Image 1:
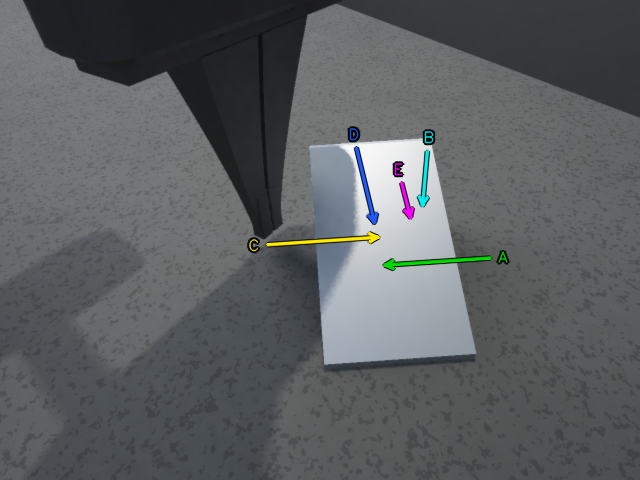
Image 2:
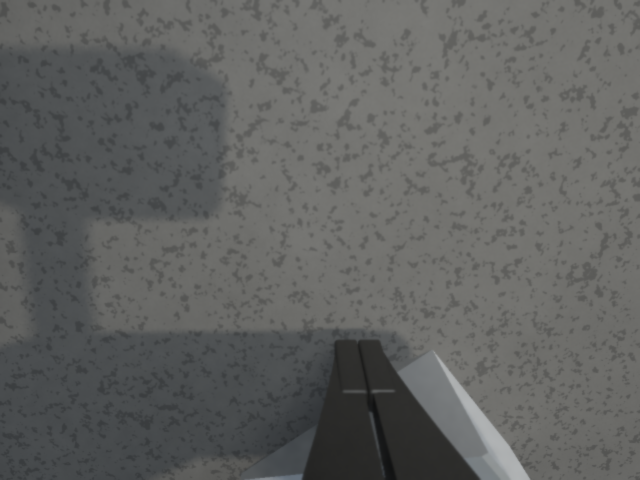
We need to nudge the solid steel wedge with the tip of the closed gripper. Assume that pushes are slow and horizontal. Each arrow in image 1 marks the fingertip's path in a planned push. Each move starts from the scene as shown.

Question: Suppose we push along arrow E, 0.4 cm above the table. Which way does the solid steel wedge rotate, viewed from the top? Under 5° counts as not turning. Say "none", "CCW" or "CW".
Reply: CW

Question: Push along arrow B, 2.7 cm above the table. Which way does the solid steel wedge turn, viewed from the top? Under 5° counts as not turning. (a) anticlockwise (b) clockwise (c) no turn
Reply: b
